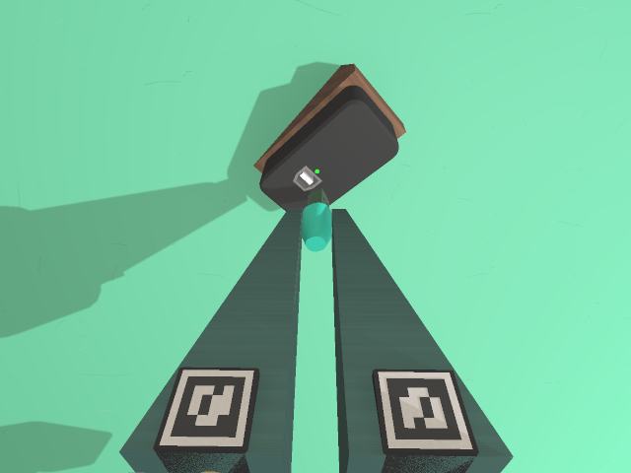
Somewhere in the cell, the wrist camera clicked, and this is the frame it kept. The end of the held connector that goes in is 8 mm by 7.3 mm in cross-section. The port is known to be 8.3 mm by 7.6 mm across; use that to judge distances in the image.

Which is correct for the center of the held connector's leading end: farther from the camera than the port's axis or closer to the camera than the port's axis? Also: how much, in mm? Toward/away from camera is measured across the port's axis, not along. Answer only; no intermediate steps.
Farther, 5.3 mm
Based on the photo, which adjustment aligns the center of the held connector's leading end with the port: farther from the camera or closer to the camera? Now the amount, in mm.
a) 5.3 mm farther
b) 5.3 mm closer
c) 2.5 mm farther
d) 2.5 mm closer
b
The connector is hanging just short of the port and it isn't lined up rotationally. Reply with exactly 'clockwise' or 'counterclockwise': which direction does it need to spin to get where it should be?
counterclockwise
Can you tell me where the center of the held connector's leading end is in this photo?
(318, 197)
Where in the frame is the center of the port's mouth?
(306, 179)
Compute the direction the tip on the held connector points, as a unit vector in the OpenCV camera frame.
[0.04, -0.64, 0.76]
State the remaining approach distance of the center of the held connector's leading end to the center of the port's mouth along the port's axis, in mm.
5.4 mm
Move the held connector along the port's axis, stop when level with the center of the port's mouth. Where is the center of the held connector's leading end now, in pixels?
(318, 190)
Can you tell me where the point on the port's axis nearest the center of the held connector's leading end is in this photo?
(305, 186)
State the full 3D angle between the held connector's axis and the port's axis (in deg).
0°
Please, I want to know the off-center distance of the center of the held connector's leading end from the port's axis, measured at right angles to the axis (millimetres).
8.0 mm
